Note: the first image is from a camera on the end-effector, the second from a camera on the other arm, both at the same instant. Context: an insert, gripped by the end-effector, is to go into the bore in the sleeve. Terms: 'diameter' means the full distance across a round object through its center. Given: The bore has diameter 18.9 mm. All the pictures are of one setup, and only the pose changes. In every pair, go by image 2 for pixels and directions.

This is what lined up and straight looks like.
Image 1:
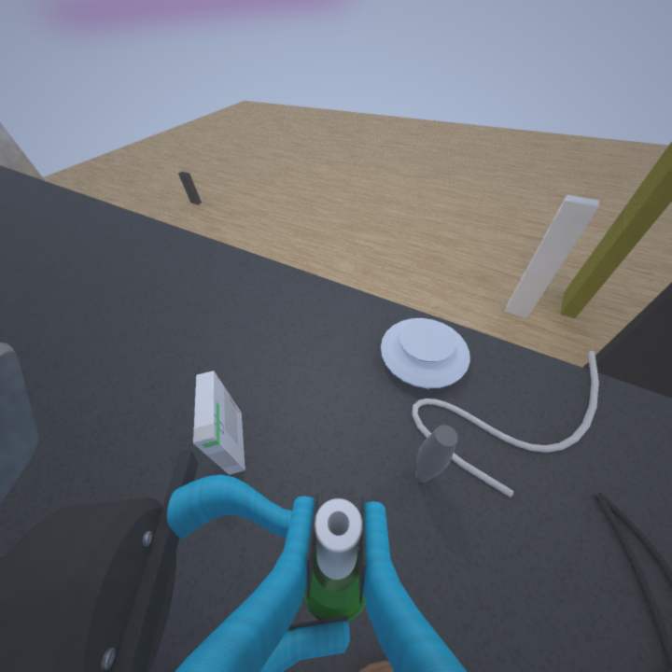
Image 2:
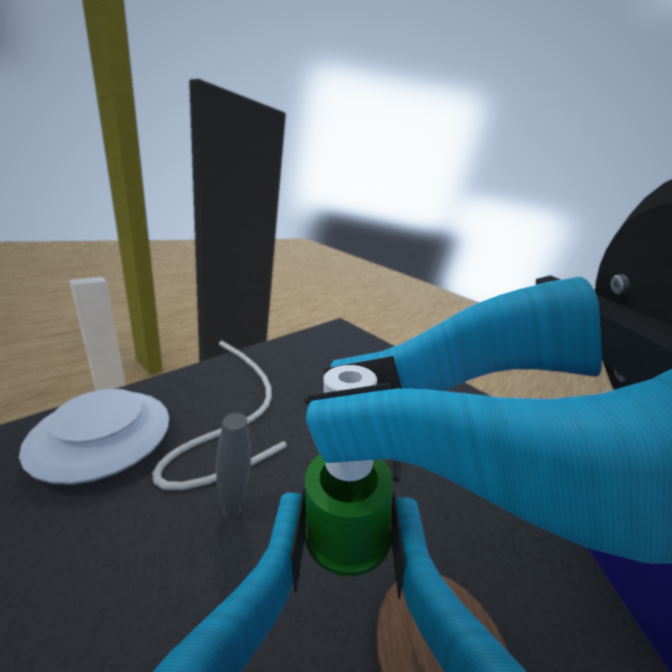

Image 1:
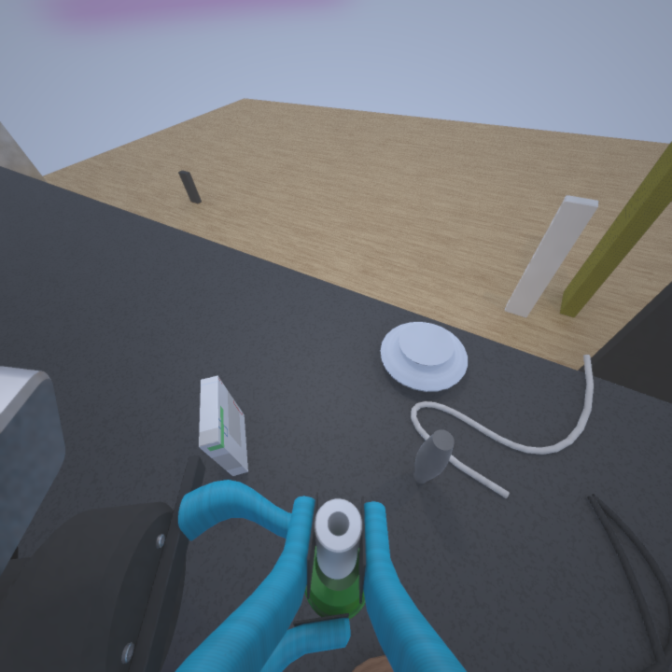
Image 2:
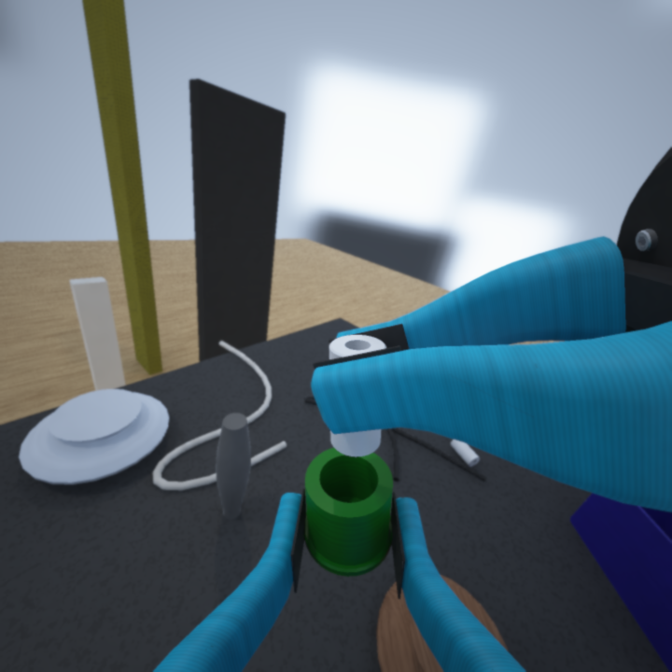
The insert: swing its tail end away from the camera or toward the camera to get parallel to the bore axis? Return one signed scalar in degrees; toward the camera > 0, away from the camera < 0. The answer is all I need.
0

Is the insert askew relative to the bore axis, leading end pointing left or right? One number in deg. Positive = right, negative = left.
0
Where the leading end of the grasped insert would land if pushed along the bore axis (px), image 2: [354, 479]

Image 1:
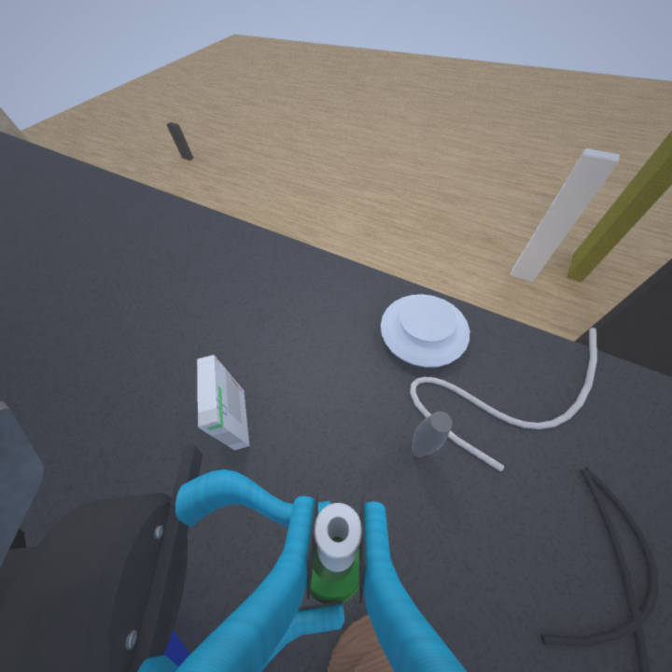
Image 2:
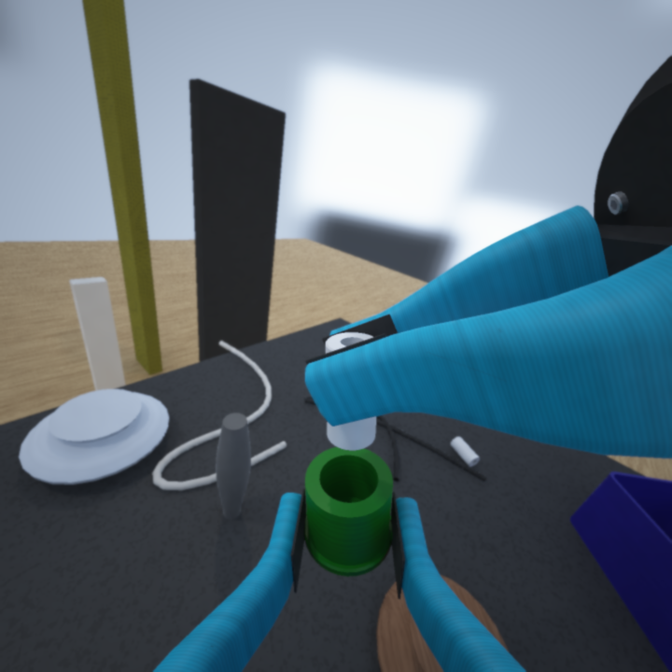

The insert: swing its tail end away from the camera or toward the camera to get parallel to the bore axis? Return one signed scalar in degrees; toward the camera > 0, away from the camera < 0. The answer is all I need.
0

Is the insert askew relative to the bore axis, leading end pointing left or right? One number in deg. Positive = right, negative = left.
0
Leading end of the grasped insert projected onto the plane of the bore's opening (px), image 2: [350, 472]

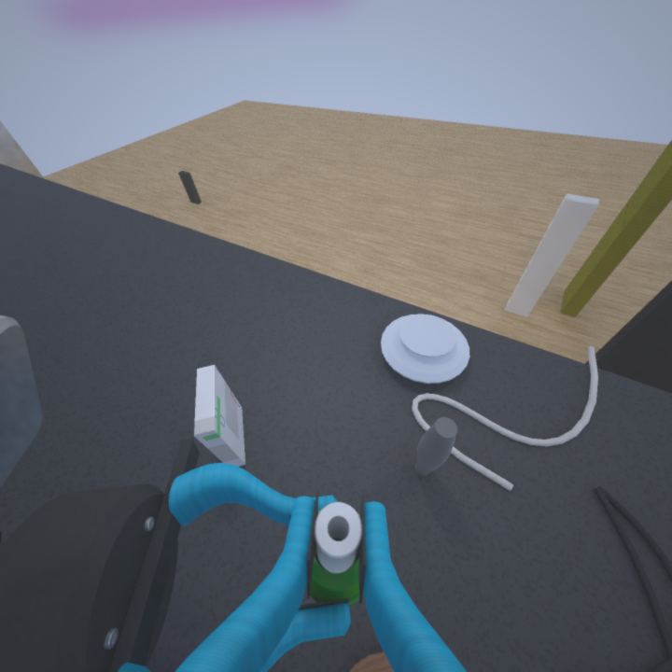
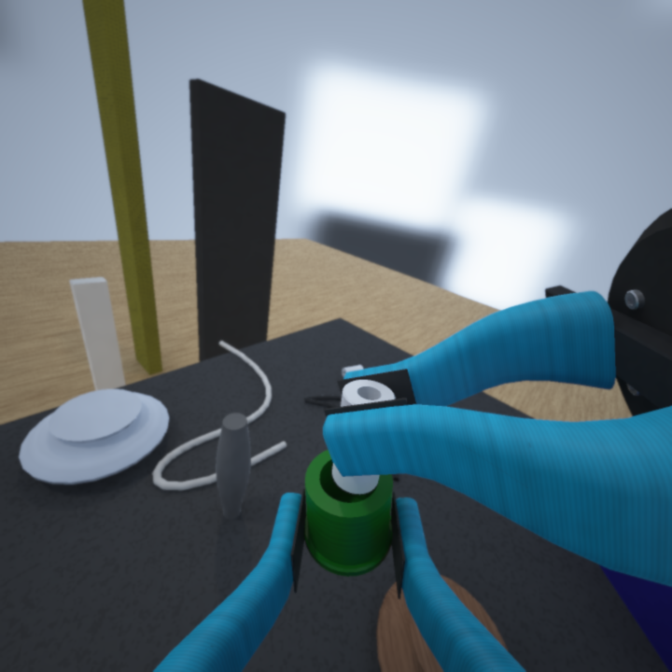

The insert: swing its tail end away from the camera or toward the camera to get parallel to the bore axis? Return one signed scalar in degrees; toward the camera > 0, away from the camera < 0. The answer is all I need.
-1

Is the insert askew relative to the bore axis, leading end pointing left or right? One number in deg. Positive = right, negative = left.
-6
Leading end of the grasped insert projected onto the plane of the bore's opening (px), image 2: [355, 478]

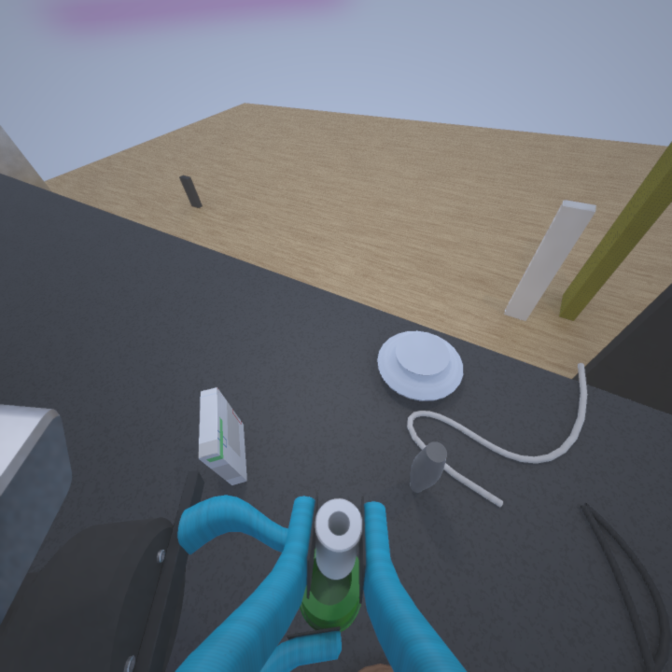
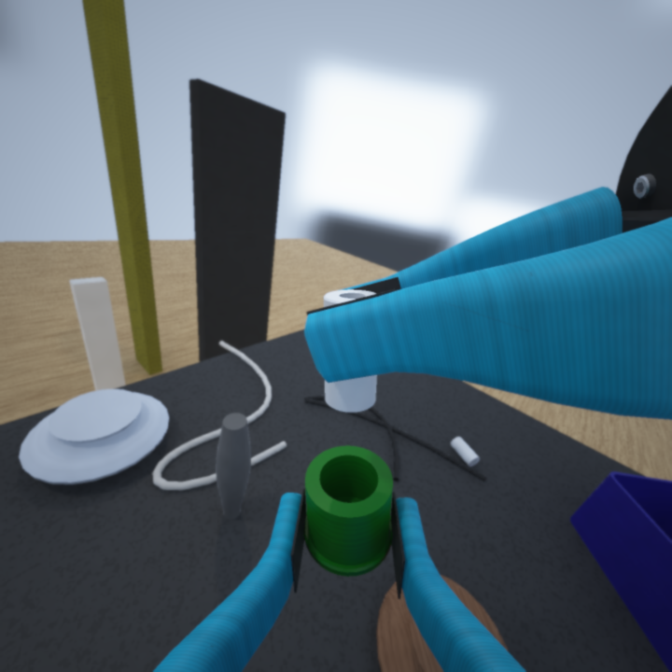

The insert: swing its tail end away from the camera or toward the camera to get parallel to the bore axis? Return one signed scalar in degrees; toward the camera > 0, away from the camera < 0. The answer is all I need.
1

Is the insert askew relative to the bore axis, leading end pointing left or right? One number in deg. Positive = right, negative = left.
0
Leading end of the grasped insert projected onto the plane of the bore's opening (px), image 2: [349, 471]

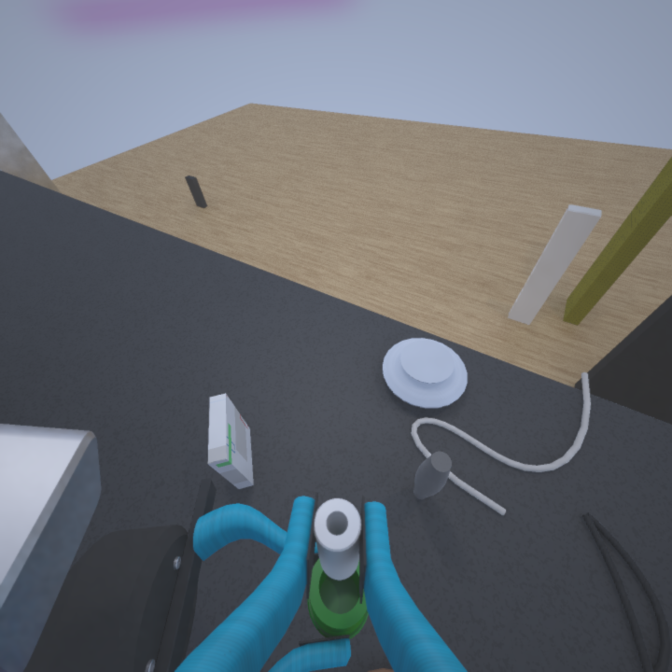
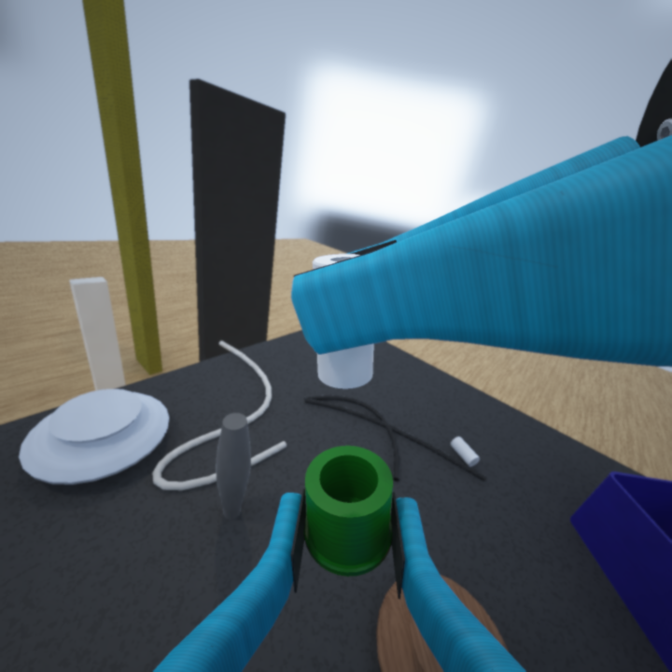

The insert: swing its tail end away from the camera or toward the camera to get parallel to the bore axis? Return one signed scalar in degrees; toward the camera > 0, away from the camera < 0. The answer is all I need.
-3

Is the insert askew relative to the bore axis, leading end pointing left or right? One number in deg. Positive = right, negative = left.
1
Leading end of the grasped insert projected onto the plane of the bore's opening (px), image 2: [344, 479]
